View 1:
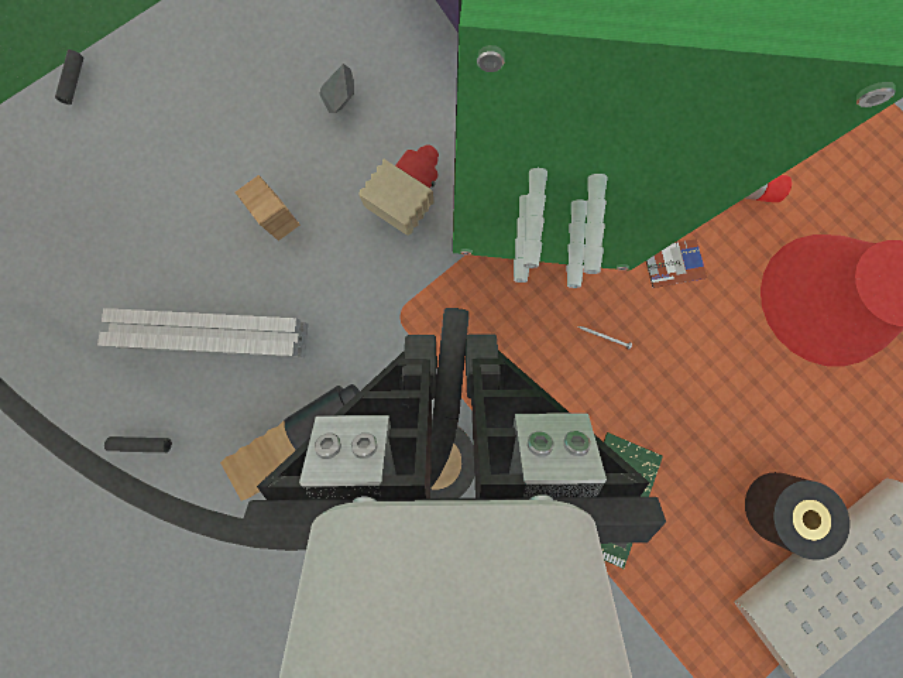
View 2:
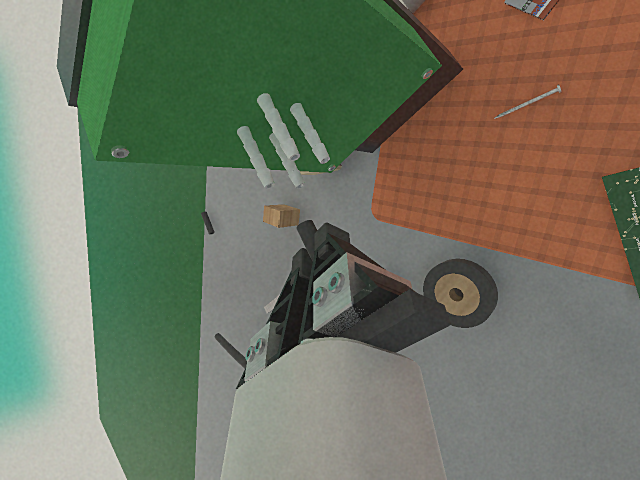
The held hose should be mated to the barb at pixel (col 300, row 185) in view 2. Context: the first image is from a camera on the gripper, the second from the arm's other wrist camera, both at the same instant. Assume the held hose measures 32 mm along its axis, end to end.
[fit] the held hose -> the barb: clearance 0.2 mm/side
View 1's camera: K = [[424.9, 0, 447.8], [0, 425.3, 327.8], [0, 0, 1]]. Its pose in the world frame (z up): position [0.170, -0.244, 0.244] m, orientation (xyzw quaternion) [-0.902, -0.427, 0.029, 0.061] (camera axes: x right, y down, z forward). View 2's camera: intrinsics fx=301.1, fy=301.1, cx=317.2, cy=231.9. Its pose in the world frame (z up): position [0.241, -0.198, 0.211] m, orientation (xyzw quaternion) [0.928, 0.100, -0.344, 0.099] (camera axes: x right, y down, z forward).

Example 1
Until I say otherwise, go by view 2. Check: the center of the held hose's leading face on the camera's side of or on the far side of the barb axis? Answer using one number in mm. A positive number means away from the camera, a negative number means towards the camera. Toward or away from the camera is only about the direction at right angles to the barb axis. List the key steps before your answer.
View 2: leading end at (304, 224), barb at (300, 185)
View 1: leading end at (456, 310), barb at (520, 280)
Let g be the gap along the axis, d the offset away from view 2's camera, and s the offset to the right in view 2
s ≈ -5.7 mm
In view 2 it looks 15.3 mm out along the axis: 0.91 g + 0.41 d + 0.01 s = 15.3
In view 1 it looks -18.4 mm across the axis (right is positive): -0.75 d + 0.66 s = -18.4
Solving: g = 8.1 mm, d = 19.5 mm
=> 19.5
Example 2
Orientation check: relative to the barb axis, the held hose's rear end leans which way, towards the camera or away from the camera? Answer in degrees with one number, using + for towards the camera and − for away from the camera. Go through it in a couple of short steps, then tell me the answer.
If it were straight, the held hose would be seen about 73° from end-on
It's seen about 73° from end-on
Its rear end leans 73 - 73 = 0°
=> 0
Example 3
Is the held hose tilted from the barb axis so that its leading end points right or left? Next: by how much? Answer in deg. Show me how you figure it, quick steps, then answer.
Leading end at (304, 224)
10 mm back along its center line: (314, 244)
If it were straight, that would be at (314, 244)
The difference has a component of 0.0 px left
At about 2.34 px/mm, that's 0.0 / 2.34 = 0.0 mm
Its rear end leans asin(0.0 / 10) = 0° that way
=> 0°
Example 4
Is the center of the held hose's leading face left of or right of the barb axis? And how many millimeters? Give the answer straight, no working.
Left, 5.7 mm
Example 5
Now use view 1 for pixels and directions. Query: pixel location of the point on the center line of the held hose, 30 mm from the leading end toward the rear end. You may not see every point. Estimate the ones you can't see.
(446, 410)
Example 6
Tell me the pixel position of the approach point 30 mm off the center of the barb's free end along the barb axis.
(511, 388)
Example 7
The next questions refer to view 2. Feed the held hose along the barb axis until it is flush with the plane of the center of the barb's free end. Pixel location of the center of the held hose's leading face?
(296, 208)
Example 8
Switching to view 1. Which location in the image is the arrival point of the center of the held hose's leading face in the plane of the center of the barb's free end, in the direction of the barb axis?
(459, 284)
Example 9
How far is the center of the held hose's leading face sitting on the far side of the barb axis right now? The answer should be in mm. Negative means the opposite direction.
10.0
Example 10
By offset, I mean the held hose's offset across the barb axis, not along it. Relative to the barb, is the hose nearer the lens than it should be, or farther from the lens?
Farther
